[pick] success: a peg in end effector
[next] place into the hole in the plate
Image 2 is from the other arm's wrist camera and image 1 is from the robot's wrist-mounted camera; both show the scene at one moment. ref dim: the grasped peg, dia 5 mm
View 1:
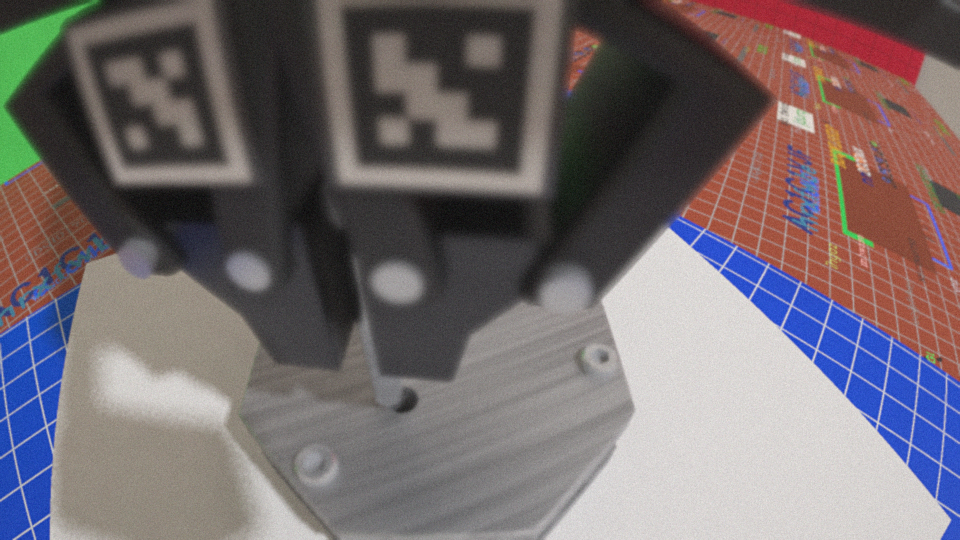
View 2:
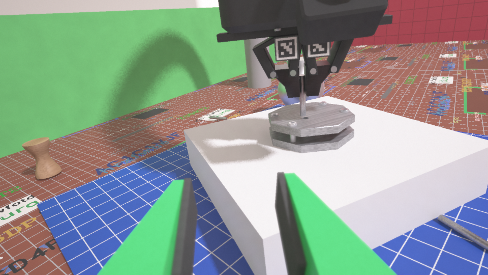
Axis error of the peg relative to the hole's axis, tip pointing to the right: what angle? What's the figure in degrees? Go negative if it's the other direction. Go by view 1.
+1
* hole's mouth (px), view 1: (402, 399)
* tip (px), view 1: (388, 393)
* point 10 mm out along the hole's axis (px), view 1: (396, 364)
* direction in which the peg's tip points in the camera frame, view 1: [-0.03, 0.73, 0.69]
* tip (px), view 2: (303, 115)
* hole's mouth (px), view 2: (305, 118)
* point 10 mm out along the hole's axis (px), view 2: (305, 106)
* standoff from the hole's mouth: 3 mm
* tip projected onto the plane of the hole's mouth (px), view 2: (303, 118)
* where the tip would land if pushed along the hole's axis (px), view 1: (390, 402)
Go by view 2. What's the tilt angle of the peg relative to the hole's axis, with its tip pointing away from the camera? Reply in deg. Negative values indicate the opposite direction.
+2
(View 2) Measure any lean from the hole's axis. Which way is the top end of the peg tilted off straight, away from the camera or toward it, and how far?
Toward the camera, 2 degrees
